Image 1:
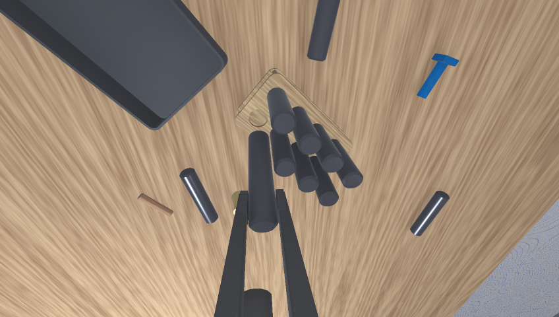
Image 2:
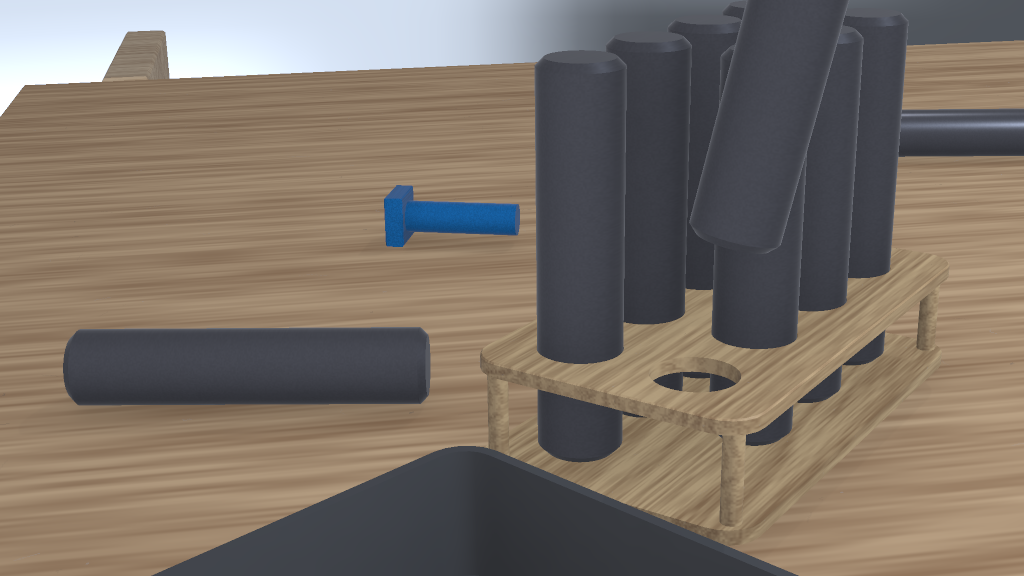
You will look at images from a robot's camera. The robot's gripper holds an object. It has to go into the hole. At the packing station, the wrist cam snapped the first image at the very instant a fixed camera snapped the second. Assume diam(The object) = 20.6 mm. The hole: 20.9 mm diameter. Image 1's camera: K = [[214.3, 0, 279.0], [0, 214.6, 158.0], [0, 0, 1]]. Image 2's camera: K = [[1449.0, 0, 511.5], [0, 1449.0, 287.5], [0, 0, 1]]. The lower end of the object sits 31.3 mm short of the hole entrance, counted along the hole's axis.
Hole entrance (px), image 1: (258, 118)
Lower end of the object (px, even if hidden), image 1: (258, 137)
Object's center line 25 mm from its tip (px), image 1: (259, 154)
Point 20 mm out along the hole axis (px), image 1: (258, 125)
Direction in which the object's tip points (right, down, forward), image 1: [-0.10, -0.71, 0.69]
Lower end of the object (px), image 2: (732, 241)
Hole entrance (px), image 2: (694, 374)
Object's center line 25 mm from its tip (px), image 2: (762, 132)
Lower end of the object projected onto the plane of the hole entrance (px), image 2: (727, 372)
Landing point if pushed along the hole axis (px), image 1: (258, 124)
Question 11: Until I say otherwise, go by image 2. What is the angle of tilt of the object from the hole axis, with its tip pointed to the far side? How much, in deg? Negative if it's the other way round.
-5
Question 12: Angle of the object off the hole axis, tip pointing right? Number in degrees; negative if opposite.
-13
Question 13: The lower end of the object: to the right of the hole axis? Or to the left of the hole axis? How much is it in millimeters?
Right, 7.4 mm
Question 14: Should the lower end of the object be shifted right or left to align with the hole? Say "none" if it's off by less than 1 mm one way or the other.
Left
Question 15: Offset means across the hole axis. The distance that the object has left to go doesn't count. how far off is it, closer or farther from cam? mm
farther, 1.9 mm
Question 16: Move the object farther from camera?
No
